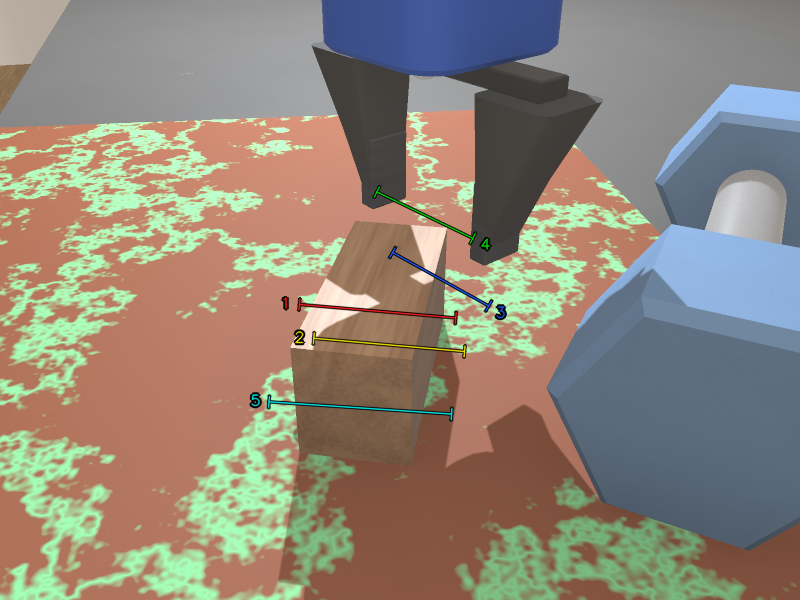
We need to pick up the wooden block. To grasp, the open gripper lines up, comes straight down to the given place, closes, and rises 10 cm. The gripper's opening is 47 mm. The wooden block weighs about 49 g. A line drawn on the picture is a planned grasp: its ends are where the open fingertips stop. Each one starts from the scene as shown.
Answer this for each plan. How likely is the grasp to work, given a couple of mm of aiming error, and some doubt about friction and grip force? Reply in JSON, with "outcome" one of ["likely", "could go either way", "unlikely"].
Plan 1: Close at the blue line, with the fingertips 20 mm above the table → {"outcome": "unlikely"}
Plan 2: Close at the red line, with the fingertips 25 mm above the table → {"outcome": "likely"}
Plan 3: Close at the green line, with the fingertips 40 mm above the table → {"outcome": "unlikely"}
